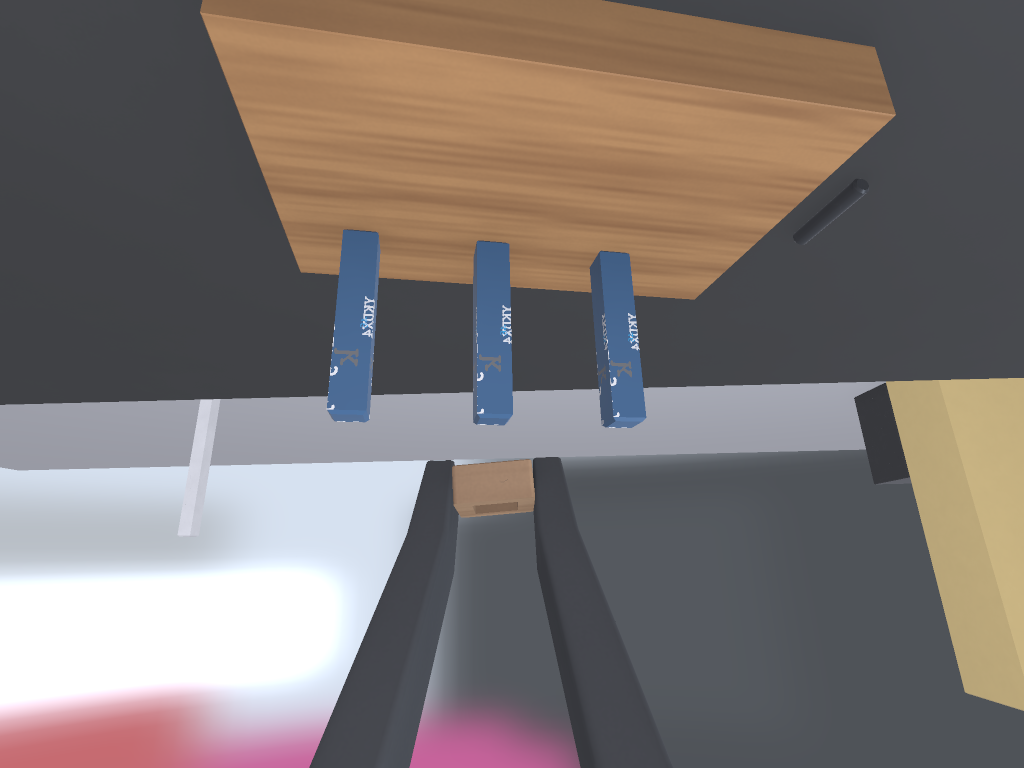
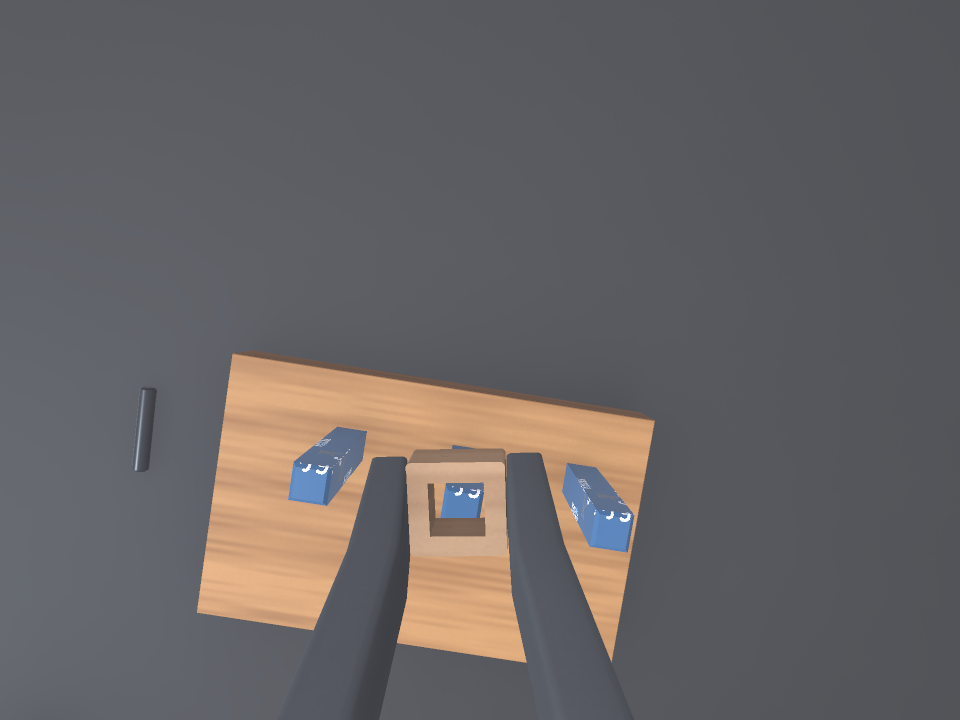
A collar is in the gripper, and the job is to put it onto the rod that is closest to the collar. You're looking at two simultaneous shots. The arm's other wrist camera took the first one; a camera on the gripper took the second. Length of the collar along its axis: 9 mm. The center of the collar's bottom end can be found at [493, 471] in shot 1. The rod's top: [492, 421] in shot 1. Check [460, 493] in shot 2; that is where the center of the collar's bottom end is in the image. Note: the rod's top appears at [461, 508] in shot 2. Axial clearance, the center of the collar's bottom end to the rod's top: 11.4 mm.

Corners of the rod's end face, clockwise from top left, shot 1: [480, 417], [509, 418], [504, 425], [476, 424]
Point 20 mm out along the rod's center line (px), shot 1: [493, 503]
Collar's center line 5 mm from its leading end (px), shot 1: [494, 491]
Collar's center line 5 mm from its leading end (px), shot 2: [458, 501]
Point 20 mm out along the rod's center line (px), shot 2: [459, 537]
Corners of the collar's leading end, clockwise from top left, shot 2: [412, 449], [505, 447], [507, 536], [417, 536]
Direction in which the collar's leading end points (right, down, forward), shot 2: [0.05, -0.16, 0.99]
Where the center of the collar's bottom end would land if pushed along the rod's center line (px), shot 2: [461, 479]
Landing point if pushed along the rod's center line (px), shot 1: [492, 427]
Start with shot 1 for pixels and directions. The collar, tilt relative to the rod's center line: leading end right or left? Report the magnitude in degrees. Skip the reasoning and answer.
3.5° left
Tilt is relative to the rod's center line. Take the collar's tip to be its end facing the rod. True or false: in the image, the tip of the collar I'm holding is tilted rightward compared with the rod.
False
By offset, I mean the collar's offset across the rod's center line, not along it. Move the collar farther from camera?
No
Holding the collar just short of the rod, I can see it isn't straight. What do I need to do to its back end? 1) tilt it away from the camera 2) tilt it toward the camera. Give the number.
1
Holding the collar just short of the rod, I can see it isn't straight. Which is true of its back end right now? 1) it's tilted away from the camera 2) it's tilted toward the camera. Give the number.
2
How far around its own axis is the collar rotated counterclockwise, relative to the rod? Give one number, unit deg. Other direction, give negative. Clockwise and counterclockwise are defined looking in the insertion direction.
+10.9
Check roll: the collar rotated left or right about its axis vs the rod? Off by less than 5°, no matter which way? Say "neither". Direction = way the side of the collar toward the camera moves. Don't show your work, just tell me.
Left
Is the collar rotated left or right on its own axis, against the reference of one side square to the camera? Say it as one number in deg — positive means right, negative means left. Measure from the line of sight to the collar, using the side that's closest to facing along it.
-1.7
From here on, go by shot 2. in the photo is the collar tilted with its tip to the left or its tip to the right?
right
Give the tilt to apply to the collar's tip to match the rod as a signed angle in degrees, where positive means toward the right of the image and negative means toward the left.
-3.1°
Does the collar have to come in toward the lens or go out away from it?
out
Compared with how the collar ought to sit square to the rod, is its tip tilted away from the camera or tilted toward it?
Toward it
